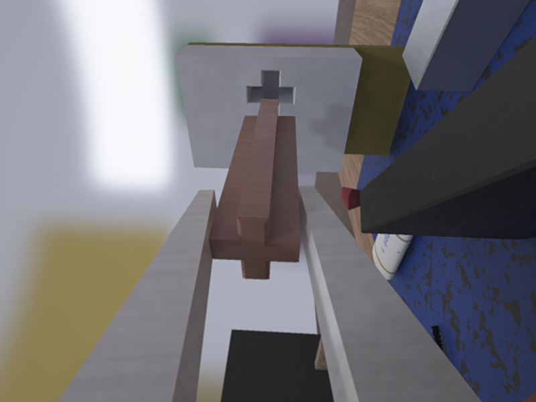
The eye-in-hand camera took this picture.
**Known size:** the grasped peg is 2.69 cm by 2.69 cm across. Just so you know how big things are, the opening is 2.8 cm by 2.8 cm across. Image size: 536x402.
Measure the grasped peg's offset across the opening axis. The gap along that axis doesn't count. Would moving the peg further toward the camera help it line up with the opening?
Yes

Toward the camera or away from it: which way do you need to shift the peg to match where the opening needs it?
Toward

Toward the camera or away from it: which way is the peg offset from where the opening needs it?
Away

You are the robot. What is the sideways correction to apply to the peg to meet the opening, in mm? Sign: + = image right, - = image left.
-1 mm

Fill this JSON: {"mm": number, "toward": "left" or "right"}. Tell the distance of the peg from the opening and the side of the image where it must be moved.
{"mm": 1, "toward": "left"}

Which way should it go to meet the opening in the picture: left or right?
Left
